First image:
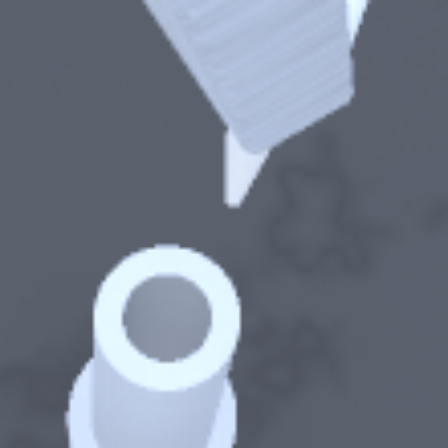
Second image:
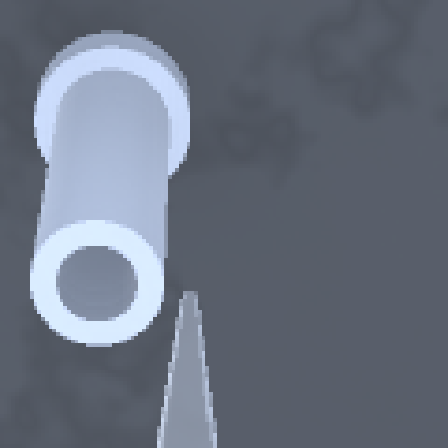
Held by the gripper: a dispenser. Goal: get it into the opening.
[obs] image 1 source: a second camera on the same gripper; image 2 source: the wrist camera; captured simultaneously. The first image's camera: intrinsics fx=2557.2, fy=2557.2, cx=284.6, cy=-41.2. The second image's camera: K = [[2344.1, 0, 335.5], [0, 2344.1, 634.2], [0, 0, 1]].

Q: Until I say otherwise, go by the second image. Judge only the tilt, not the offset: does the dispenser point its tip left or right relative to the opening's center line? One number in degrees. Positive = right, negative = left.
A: 0
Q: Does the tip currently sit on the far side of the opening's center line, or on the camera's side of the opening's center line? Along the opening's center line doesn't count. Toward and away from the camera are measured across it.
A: Camera's side
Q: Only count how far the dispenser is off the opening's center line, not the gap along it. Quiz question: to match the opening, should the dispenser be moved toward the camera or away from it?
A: Away from it
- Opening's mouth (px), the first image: (167, 317)
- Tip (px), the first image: (233, 198)
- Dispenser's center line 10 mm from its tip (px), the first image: (243, 161)
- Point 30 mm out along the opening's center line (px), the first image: (183, 209)
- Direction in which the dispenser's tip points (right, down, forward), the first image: [-0.09, 0.33, 0.94]
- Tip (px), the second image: (189, 297)
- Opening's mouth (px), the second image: (97, 283)
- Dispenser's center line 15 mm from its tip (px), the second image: (188, 385)
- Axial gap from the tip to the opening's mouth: 8.8 mm
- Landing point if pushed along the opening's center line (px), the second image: (190, 253)
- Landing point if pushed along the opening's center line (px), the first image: (226, 230)
